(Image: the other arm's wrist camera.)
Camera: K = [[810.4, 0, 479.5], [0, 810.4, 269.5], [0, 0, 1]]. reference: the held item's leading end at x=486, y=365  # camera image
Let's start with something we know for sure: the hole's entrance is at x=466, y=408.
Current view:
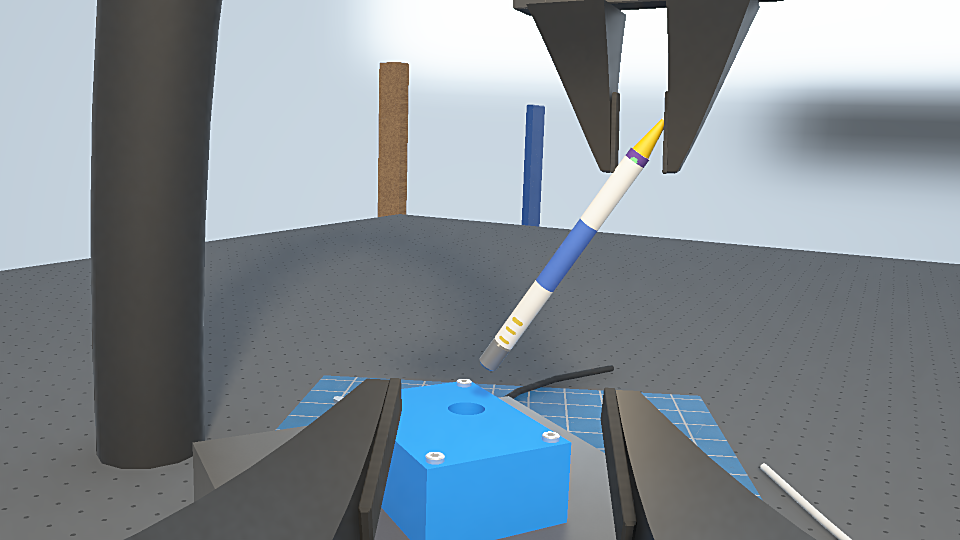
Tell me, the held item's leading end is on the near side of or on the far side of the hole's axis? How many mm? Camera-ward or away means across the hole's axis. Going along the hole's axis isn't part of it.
Near side, 7.1 mm

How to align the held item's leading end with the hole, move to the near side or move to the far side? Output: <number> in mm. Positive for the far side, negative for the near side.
7.1

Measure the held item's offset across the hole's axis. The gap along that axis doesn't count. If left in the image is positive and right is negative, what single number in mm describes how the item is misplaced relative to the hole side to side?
-7.4 mm

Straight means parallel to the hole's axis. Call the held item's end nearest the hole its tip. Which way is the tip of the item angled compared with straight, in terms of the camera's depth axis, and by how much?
Away from the camera, 10°

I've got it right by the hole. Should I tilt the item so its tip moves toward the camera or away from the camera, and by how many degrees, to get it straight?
Tip toward the camera, 10°

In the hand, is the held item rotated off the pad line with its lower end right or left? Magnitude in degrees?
Left, 34°

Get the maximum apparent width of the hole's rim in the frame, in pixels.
37 px

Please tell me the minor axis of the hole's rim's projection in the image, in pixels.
13 px

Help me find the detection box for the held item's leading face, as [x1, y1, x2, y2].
[480, 360, 492, 371]

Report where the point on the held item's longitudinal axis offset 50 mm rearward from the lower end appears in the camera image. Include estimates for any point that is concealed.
x=559, y=265

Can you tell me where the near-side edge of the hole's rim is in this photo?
x=466, y=415

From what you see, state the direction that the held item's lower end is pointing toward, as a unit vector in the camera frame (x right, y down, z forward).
[-0.54, 0.79, 0.29]

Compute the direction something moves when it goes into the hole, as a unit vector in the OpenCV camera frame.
[-0.03, 0.98, 0.17]

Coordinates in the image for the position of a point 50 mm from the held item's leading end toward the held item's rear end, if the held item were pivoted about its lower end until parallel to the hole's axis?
x=491, y=240

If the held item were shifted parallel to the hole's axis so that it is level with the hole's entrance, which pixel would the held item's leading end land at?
x=484, y=415
